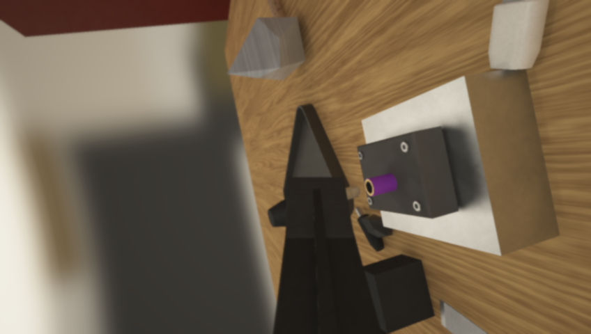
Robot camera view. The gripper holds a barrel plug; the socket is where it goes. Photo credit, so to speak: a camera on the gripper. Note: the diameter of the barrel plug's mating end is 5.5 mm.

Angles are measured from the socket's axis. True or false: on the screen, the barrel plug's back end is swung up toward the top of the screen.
False
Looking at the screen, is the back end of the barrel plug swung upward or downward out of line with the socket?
downward
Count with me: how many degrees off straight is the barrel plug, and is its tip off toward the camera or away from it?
5 degrees, away from the camera.
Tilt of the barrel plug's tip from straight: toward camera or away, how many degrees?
Away, 5°
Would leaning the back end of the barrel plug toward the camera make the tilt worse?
Yes
